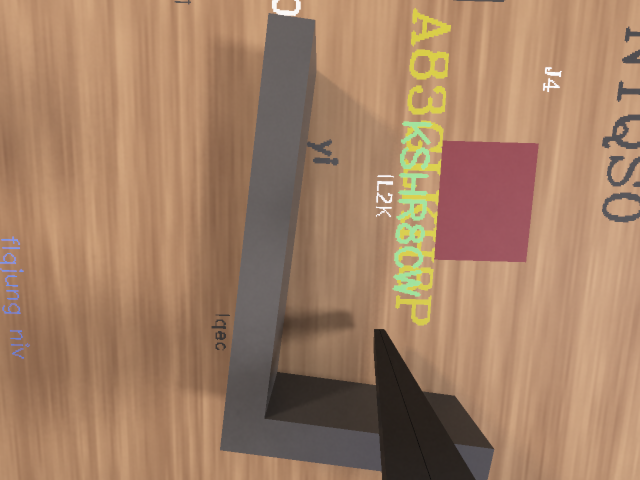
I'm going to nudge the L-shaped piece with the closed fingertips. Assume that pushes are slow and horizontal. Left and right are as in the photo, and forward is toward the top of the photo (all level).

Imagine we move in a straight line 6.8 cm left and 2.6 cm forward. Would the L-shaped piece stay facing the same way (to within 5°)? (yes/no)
yes

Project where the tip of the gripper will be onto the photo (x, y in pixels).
[223, 277]

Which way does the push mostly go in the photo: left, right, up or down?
left
